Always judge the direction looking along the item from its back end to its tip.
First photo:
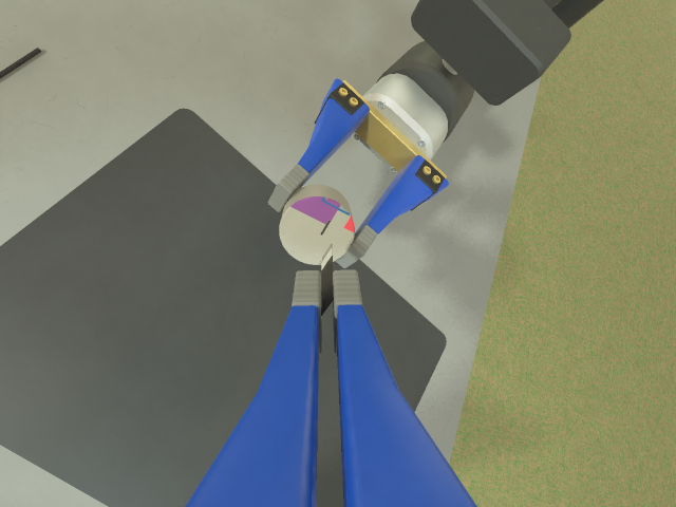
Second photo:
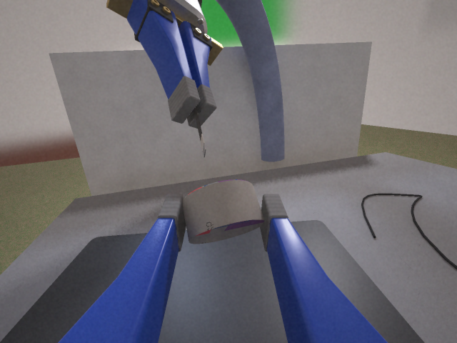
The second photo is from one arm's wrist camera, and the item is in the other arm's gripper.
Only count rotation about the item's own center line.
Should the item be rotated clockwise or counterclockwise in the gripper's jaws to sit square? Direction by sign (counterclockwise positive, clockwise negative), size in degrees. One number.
30

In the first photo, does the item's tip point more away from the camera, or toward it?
away
